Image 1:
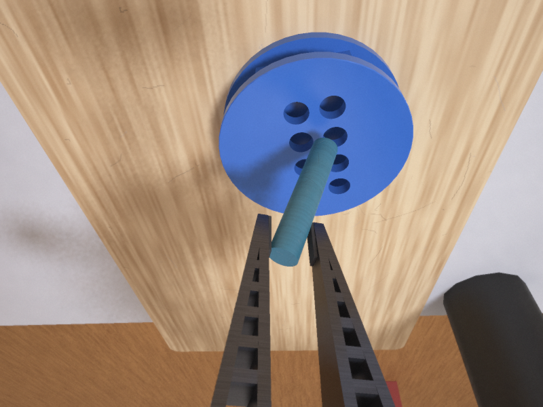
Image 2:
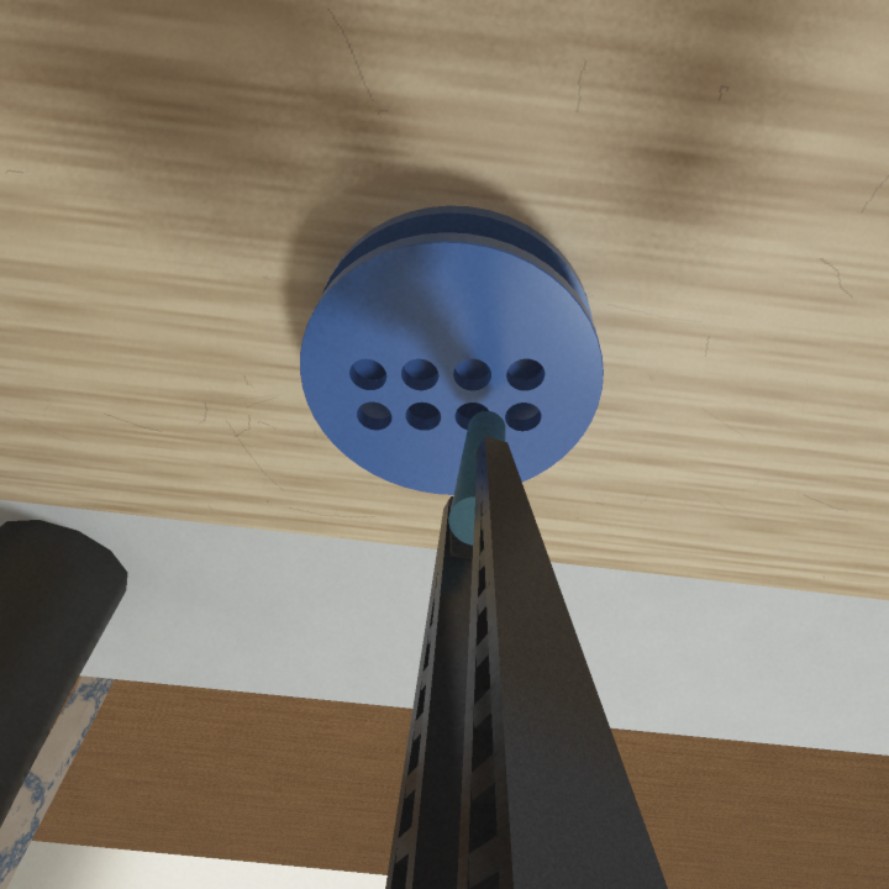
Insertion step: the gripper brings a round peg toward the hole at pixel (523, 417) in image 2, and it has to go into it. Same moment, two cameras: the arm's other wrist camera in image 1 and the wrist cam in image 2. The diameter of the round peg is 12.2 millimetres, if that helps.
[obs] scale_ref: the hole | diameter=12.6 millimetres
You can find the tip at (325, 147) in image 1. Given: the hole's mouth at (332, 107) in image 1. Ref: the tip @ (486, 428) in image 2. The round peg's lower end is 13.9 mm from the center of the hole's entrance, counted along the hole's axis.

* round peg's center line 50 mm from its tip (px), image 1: (293, 229)
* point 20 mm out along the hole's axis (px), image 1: (337, 131)
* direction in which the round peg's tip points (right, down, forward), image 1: [0.34, -0.74, 0.58]
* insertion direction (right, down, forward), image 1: [0.01, -0.71, 0.70]
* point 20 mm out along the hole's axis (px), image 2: (525, 455)
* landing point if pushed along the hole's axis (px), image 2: (487, 403)
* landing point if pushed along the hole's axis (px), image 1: (322, 131)
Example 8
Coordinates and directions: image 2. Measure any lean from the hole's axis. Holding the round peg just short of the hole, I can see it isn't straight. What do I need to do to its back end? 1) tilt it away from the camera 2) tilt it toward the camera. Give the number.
1
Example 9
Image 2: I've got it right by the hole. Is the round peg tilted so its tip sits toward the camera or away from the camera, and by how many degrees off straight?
Tip away from the camera, 20°
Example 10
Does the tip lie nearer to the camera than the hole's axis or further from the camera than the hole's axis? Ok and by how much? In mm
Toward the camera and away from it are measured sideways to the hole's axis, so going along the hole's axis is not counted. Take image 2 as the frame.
nearer, 6.4 mm
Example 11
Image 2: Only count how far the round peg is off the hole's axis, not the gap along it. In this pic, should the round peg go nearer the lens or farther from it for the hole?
Farther
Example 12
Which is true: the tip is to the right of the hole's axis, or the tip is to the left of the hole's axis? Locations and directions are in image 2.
left
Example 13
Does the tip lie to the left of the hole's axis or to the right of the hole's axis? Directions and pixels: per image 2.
left
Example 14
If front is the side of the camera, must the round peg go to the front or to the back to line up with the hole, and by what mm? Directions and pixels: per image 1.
To the front, 12.1 mm.
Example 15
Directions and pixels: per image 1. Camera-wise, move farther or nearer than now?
Nearer
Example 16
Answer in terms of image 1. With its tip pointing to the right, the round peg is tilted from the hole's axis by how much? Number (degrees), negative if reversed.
20
